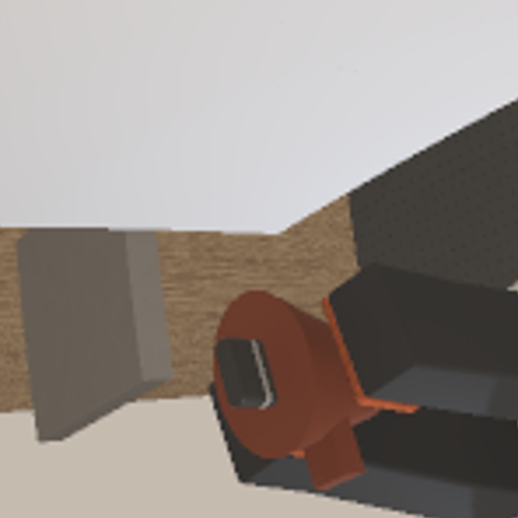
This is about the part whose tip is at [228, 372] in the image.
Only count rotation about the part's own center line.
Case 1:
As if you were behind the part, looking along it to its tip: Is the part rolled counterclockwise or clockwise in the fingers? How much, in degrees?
counterclockwise, 7.2°
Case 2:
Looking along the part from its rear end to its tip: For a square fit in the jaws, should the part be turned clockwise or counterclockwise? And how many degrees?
clockwise, 7.2°
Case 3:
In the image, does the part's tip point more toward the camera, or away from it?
toward
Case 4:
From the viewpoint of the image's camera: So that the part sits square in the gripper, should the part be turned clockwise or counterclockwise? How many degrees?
counterclockwise, 7.2°
